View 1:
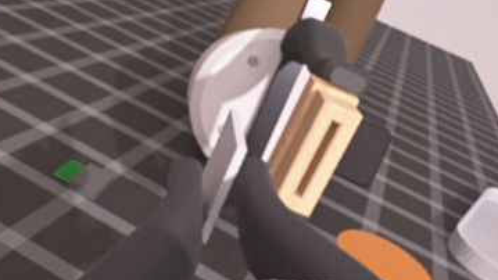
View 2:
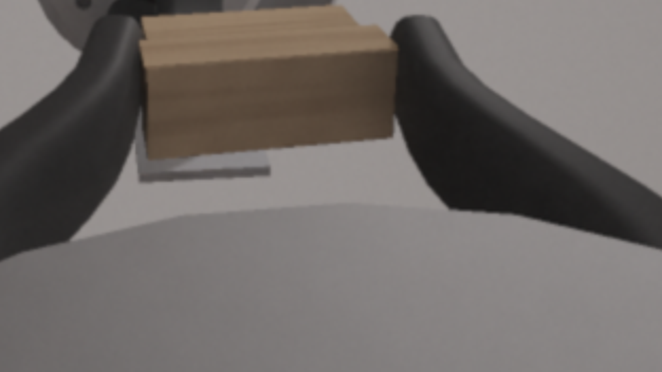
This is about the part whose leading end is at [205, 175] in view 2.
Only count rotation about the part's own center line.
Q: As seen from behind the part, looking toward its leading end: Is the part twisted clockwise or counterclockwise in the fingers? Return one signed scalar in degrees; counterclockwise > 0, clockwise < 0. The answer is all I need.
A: -21.5

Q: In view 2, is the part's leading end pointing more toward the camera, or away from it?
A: toward

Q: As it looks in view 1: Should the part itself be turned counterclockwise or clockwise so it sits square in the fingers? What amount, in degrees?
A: 21.5° counterclockwise
